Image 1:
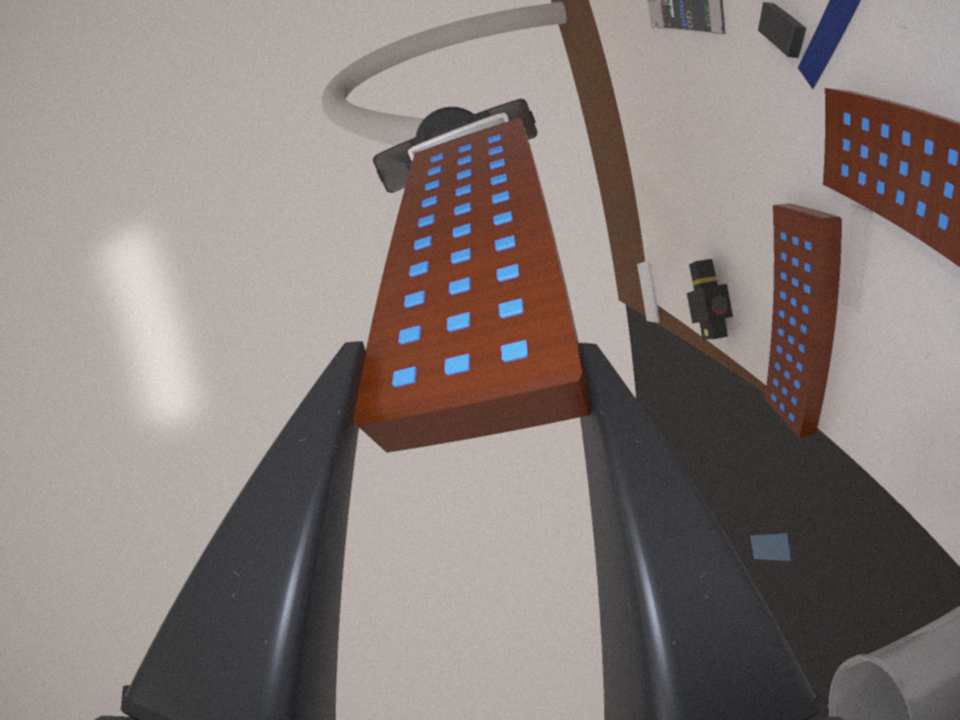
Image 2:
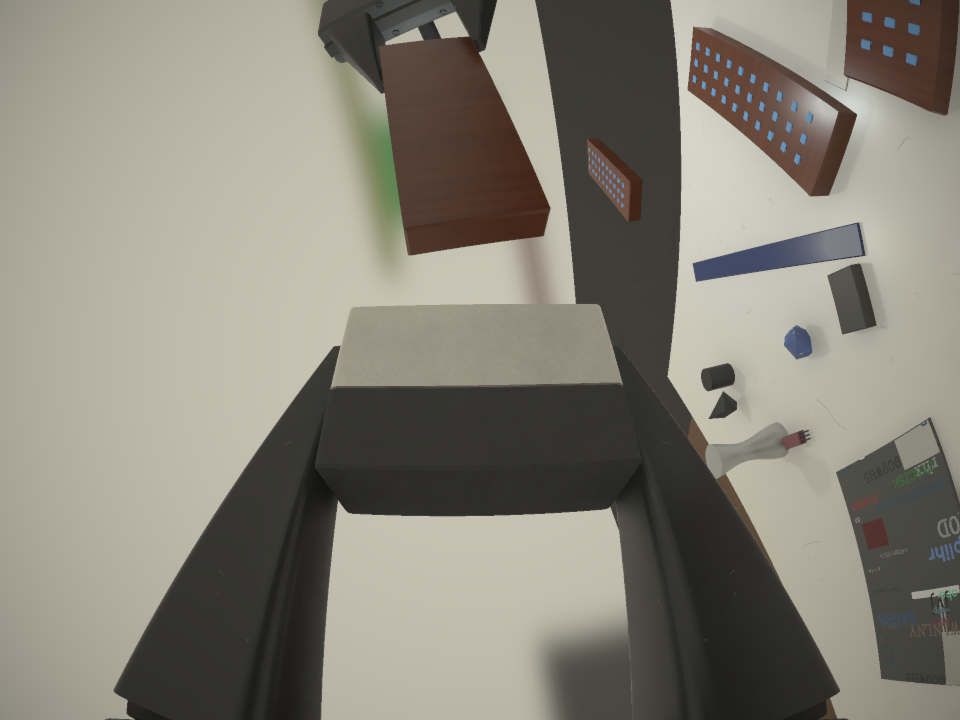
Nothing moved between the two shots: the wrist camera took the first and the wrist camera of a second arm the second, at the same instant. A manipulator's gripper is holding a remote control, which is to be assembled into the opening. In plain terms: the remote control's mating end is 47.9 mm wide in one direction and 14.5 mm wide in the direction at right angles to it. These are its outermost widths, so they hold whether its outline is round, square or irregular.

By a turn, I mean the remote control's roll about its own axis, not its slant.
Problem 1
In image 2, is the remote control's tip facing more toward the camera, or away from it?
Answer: Toward
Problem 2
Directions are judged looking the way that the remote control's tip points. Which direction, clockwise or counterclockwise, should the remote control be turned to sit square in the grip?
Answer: Clockwise
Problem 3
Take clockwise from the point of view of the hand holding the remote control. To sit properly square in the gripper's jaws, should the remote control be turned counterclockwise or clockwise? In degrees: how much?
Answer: 21° clockwise
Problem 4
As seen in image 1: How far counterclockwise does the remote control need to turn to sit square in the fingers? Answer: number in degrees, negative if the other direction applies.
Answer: -21
